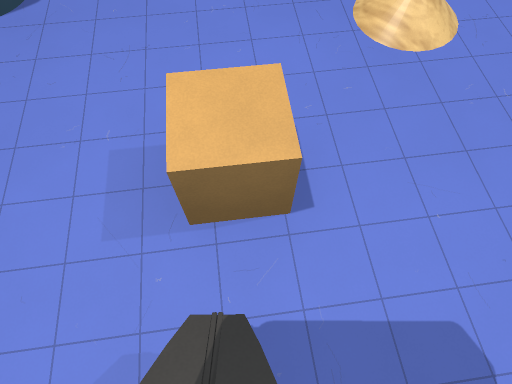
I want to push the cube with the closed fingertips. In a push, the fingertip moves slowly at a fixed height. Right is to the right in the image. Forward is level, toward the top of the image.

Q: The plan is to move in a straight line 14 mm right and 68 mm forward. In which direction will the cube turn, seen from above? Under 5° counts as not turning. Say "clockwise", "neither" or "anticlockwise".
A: anticlockwise
